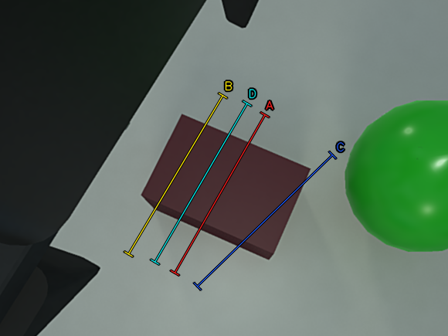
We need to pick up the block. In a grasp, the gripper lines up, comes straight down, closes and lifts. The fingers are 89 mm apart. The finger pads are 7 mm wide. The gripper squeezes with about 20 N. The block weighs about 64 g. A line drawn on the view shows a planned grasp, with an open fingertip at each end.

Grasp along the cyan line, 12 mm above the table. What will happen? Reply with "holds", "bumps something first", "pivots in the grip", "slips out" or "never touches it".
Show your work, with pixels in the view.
Open fingertips: (154, 262) and (247, 103)
Way in: clear.
The fingers overlap it by 17 mm from their tips.
Width at the pads: 41 mm
Once gripped, the pads press on it head-on.
Weight: about 64 g
Center of mass: (227, 190), 13 mm horizontally from the middle of where it's gripped
The pads can hold that.
Answer: holds
